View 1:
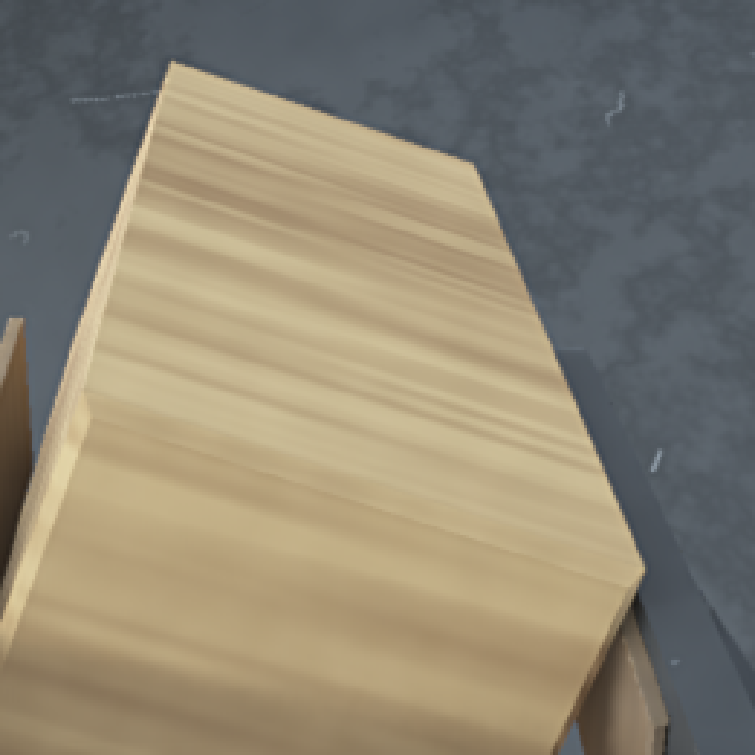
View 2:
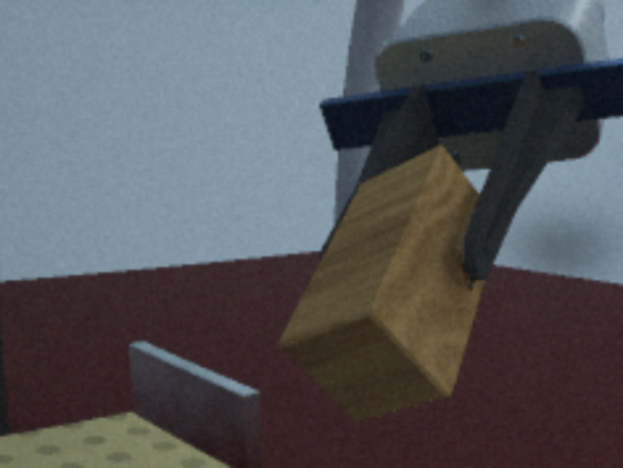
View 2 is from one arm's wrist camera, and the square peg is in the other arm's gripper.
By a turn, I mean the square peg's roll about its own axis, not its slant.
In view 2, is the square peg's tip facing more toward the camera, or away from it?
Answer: toward
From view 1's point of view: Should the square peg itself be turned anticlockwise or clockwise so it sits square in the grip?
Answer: anticlockwise
